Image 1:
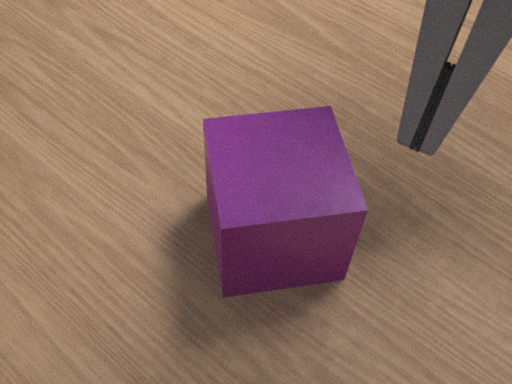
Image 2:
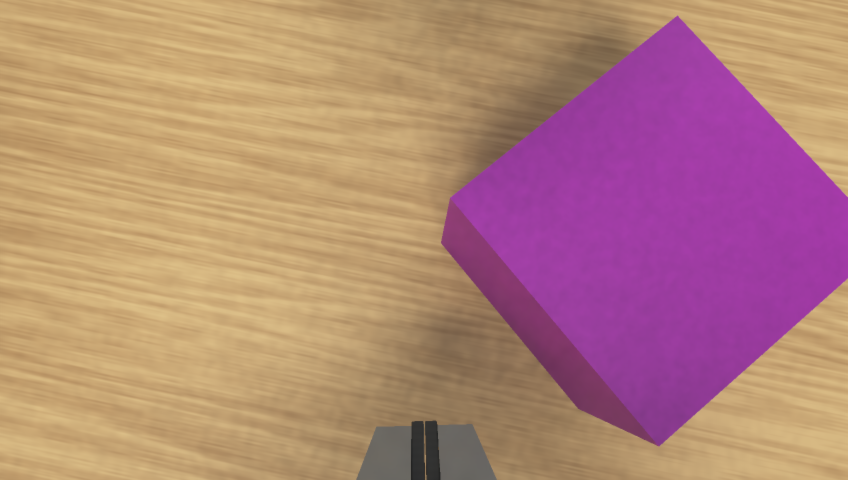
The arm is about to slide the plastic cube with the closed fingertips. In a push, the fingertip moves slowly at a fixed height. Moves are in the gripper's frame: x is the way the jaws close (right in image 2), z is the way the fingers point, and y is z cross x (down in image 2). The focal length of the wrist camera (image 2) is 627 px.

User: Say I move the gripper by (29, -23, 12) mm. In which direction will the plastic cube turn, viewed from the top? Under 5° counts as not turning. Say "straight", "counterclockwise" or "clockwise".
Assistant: straight

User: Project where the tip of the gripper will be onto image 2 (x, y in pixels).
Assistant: (586, 298)
